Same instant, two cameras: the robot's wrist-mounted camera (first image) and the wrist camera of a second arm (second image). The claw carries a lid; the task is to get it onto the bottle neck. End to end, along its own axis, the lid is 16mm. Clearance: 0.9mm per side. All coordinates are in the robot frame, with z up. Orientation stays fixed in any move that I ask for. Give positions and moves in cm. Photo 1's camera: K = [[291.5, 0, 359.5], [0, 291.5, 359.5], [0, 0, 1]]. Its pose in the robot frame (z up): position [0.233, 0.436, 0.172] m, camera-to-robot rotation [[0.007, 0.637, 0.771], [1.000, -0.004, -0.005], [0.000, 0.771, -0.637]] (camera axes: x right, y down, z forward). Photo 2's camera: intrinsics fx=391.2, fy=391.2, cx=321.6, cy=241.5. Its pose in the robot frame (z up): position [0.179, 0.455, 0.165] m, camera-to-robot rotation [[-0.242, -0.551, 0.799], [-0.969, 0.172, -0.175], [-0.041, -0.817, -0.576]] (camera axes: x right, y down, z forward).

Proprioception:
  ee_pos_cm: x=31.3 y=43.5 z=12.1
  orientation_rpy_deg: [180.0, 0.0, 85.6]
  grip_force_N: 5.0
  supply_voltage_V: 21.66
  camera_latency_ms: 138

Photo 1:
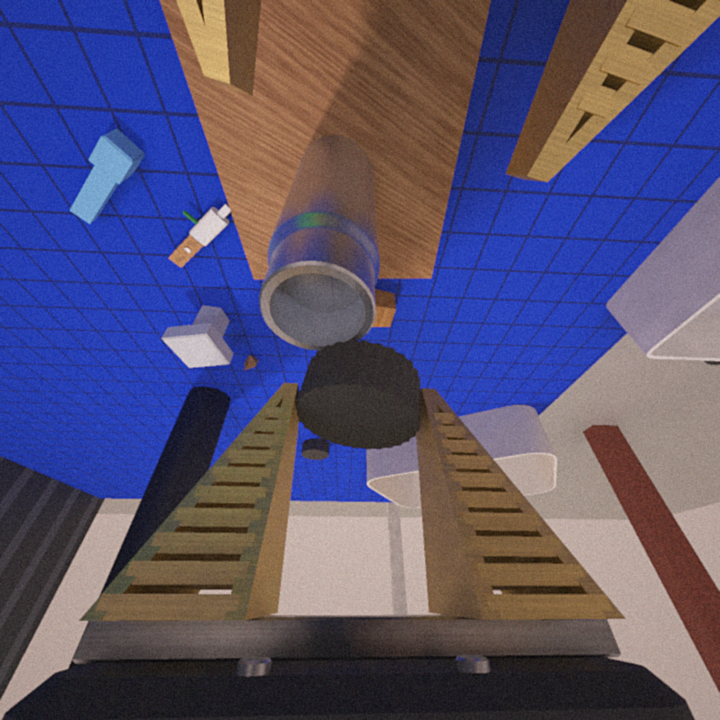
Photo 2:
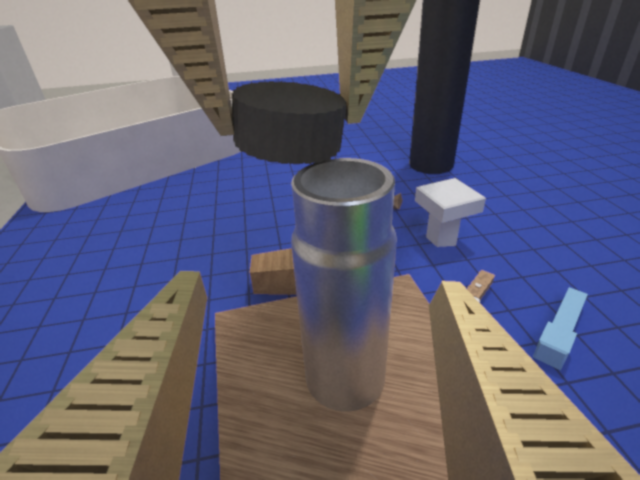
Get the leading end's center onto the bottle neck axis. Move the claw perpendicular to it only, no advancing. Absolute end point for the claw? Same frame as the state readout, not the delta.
x=28.7 y=42.2 z=12.1
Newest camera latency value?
138 ms
